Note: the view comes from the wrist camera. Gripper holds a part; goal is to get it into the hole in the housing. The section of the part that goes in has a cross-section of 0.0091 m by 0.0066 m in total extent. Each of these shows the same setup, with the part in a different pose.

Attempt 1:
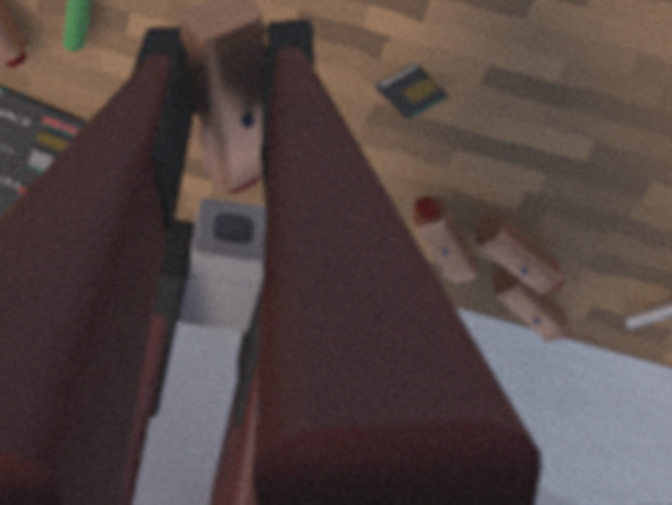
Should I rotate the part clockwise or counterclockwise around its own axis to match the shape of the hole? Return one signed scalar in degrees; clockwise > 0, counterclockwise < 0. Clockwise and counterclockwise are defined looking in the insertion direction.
31
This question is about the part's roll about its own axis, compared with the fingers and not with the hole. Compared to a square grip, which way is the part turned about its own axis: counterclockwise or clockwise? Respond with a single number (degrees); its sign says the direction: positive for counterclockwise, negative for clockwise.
31
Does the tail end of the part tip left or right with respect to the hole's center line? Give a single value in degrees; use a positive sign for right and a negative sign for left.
-15
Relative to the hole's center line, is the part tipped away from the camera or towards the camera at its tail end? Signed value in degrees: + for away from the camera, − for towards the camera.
-5
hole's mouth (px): (233, 228)
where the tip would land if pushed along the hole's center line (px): (230, 224)

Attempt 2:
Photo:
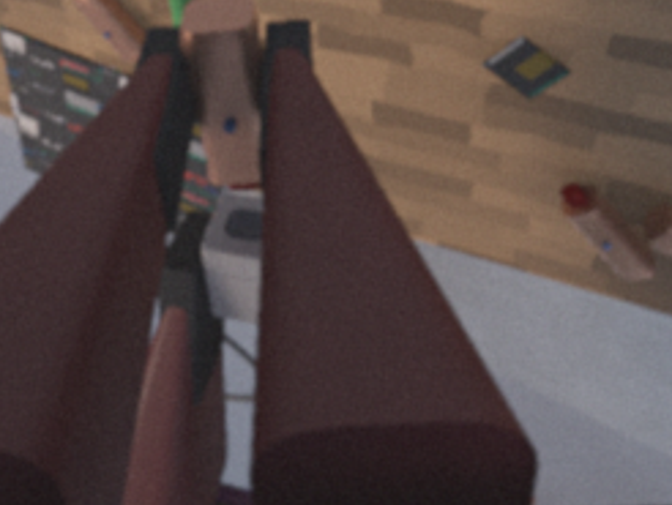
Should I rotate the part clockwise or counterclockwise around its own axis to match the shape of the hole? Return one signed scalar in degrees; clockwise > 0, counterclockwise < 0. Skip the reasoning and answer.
13
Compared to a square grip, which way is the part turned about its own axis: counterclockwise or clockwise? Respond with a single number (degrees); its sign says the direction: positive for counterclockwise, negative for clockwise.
0
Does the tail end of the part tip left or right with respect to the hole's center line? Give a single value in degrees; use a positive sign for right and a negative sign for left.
-2
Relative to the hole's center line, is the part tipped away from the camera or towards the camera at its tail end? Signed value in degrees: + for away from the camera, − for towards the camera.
1
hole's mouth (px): (246, 224)
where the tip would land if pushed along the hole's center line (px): (250, 210)

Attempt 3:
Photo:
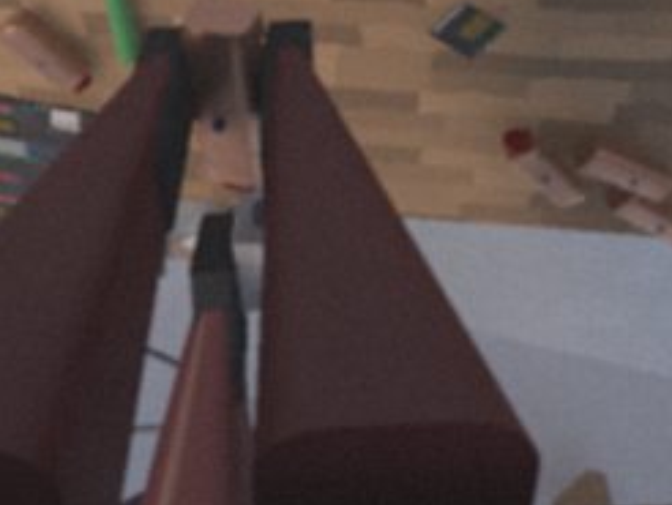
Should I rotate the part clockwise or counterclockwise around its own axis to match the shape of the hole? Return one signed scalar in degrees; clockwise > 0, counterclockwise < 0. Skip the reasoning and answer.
-17
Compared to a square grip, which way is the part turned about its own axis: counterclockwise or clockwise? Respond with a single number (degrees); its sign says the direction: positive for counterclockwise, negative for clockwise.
-17
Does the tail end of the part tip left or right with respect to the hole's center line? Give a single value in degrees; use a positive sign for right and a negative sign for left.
0
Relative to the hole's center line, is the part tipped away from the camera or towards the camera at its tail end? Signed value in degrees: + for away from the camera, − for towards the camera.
0
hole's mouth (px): (272, 212)
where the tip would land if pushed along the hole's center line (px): (245, 206)

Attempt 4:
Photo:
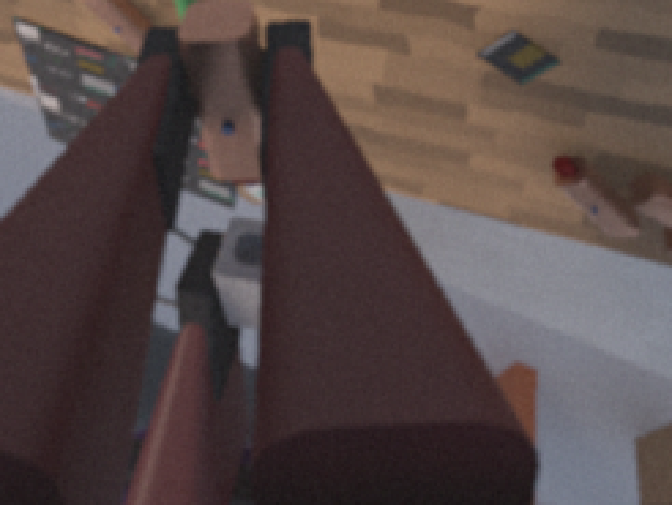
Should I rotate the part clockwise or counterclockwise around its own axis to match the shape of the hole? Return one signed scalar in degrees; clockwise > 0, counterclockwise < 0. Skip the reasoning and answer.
8
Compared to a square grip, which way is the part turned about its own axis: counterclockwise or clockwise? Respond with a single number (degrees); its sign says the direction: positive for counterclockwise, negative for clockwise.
-5
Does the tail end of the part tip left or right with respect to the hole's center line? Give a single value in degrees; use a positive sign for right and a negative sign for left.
0
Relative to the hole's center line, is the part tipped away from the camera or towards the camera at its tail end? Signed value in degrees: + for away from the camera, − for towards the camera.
2
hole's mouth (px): (254, 249)
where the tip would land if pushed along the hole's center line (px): (263, 237)

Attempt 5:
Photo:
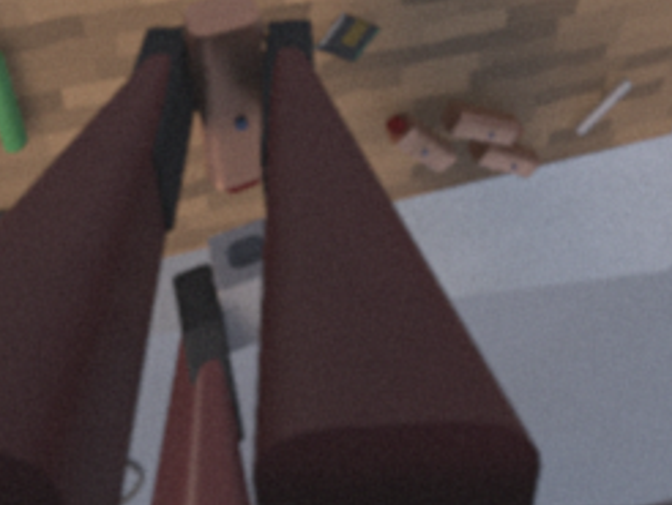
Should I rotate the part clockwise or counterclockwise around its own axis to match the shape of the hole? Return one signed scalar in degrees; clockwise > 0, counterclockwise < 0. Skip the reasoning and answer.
0
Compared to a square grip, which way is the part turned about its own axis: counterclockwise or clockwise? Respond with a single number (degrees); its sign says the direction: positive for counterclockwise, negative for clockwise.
20
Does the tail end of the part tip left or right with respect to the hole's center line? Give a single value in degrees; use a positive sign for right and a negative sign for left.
0
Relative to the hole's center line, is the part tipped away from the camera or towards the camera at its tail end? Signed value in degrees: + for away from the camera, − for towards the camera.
0
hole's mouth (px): (246, 251)
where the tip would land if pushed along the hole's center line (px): (252, 260)

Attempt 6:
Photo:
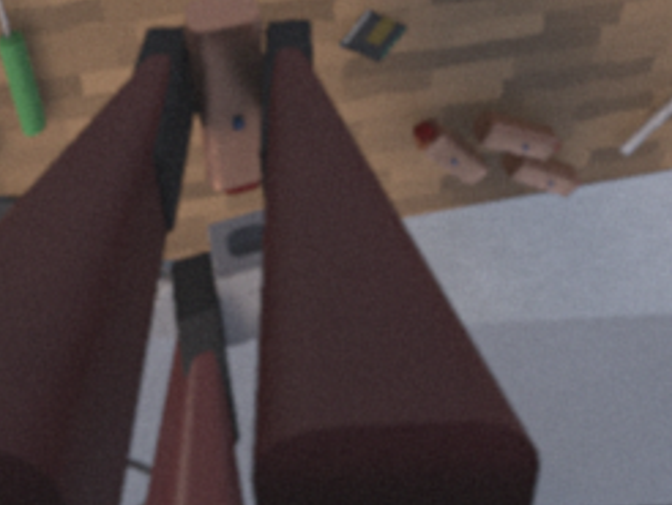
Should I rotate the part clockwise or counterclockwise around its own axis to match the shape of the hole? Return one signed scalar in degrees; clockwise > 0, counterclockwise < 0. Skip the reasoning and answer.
0
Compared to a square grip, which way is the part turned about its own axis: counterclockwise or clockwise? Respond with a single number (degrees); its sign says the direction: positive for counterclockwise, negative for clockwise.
15
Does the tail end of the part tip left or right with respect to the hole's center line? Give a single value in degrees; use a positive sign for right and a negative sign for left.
0
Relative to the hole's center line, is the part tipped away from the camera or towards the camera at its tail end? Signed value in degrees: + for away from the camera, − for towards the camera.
0
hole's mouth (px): (247, 239)
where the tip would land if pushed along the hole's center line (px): (248, 238)

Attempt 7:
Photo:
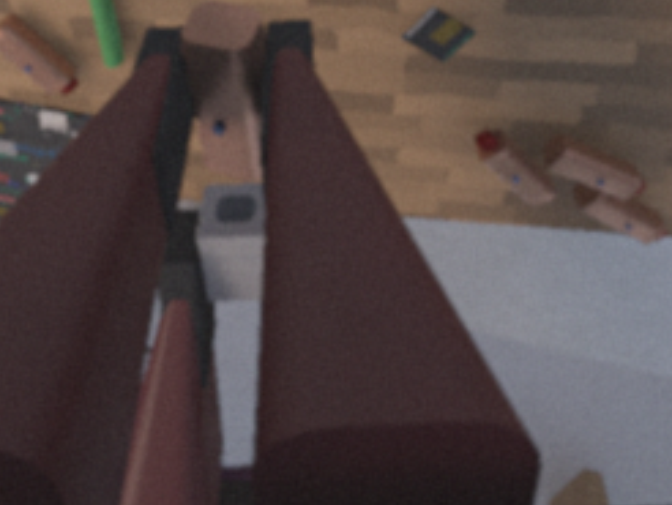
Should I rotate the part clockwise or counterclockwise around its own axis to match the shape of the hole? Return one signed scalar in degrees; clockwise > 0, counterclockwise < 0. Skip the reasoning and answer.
-18
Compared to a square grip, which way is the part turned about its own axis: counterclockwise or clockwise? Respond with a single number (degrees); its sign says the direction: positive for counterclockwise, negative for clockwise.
-18
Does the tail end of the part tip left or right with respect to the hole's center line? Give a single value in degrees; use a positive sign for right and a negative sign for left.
-1
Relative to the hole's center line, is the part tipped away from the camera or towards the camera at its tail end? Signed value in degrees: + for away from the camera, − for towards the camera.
-7
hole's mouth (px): (235, 208)
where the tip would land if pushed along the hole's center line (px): (248, 214)

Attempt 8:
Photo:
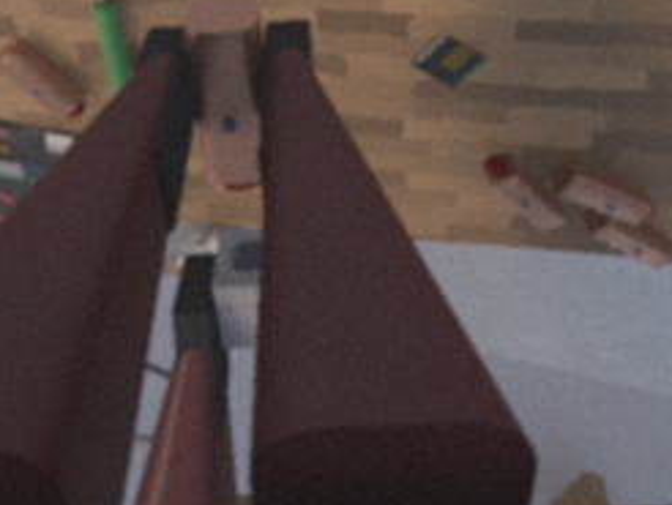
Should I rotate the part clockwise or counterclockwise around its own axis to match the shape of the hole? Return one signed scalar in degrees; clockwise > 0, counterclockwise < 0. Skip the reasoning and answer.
0
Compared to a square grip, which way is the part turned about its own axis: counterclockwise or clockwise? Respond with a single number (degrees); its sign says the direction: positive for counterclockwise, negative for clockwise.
0
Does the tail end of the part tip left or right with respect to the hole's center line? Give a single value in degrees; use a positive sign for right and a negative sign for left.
0
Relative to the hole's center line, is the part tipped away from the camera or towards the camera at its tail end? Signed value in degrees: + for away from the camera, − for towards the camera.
0
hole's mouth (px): (251, 255)
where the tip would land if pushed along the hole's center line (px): (251, 255)
